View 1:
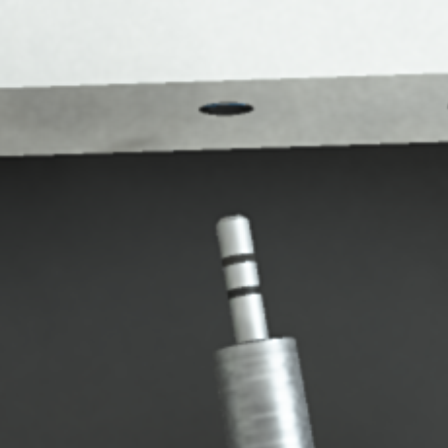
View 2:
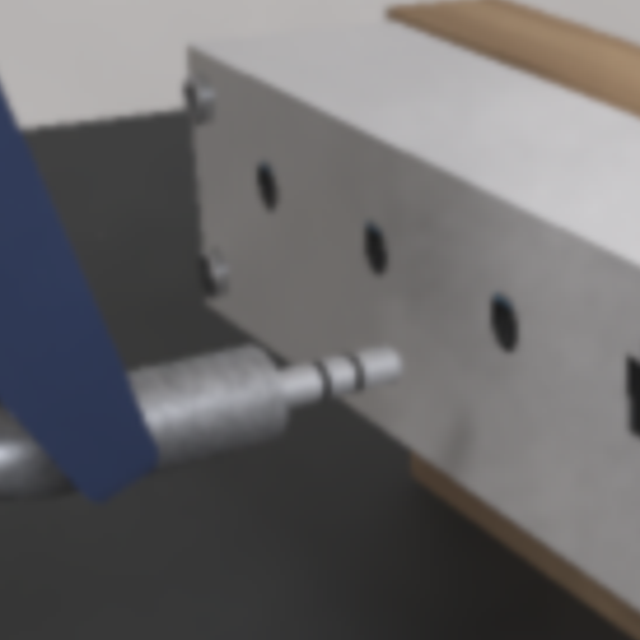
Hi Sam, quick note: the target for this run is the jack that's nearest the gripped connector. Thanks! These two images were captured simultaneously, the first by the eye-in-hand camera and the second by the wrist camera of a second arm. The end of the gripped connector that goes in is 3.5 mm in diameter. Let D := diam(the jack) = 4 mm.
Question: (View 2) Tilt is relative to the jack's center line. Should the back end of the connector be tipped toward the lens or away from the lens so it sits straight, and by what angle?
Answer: Away from the lens, 8°
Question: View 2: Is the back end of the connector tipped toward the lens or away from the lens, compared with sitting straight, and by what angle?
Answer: Toward the lens, 8°
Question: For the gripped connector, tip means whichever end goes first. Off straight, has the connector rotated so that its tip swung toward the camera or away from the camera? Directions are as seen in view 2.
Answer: Away from the camera
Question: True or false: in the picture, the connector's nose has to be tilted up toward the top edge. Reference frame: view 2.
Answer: False
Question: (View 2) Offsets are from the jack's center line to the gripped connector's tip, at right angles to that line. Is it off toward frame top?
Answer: No
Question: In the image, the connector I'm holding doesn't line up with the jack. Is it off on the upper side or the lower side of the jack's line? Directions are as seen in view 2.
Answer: lower
